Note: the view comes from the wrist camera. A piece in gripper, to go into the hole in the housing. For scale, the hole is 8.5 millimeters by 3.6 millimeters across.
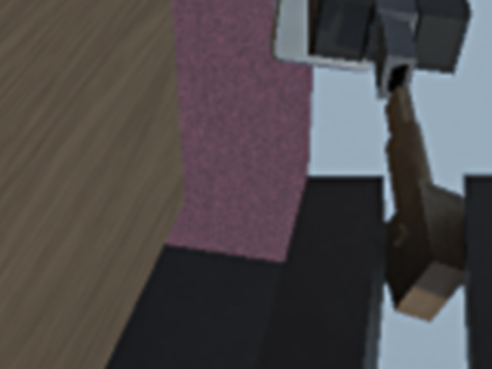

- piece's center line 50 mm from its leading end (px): [429, 280]
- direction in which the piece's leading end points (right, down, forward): [-0.13, -0.60, 0.79]
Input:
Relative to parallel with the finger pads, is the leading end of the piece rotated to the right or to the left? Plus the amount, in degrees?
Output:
left, 8°
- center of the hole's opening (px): [396, 79]
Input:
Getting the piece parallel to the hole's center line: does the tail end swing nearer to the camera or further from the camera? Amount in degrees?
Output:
further, 1°
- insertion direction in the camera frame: [-0.10, -0.61, 0.78]
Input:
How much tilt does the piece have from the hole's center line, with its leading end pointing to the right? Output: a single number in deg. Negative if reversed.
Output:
-1
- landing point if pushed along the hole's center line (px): [392, 75]
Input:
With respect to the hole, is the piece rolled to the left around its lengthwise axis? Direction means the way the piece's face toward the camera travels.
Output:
no
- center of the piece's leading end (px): [395, 99]
